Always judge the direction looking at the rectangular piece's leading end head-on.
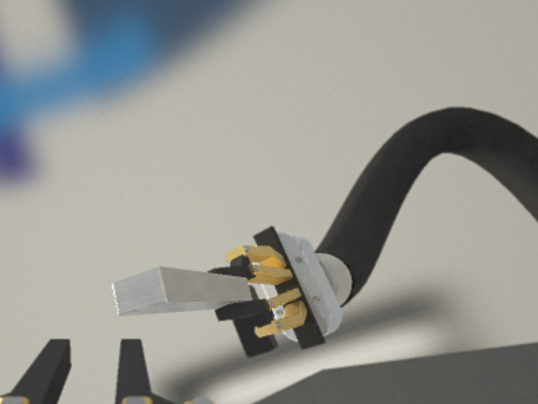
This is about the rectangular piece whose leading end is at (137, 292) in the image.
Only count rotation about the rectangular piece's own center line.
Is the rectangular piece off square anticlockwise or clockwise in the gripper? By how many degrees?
clockwise, 7°
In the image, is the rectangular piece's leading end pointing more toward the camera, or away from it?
toward
